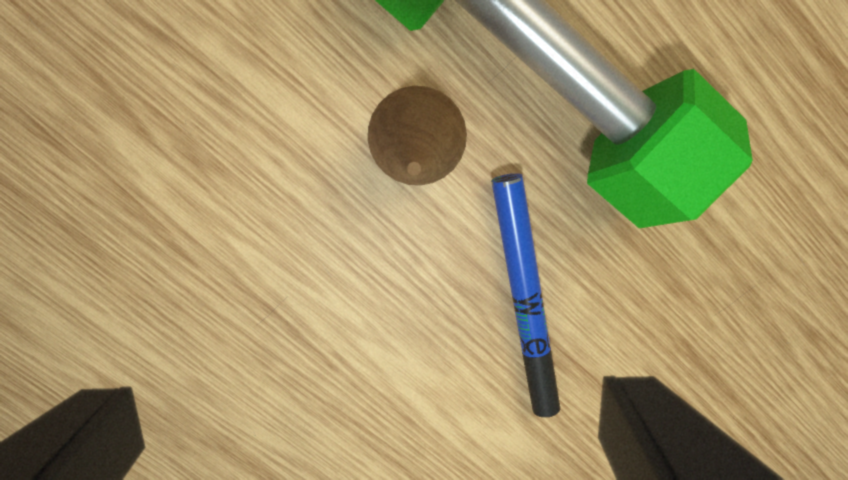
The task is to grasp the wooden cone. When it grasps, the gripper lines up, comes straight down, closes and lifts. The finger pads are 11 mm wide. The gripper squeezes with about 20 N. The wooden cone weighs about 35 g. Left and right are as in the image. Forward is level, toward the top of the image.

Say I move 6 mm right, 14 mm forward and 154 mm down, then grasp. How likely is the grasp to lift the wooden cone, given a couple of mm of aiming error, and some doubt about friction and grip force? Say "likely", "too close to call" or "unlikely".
likely

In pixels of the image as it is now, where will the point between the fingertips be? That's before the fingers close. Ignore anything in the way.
[420, 149]

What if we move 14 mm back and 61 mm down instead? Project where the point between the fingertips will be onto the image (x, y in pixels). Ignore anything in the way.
[392, 314]
